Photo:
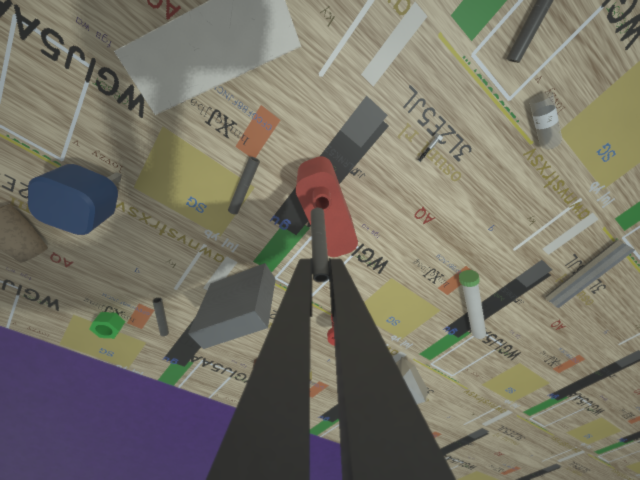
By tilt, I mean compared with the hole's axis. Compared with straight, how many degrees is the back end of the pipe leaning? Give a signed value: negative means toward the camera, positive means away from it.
+17°
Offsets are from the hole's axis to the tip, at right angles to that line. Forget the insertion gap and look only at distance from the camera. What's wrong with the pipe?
Too far from the camera.
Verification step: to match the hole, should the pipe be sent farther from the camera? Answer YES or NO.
NO
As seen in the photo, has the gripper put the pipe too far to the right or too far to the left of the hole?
It has put it too far to the left.
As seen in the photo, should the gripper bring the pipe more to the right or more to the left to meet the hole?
It should bring it more to the right.
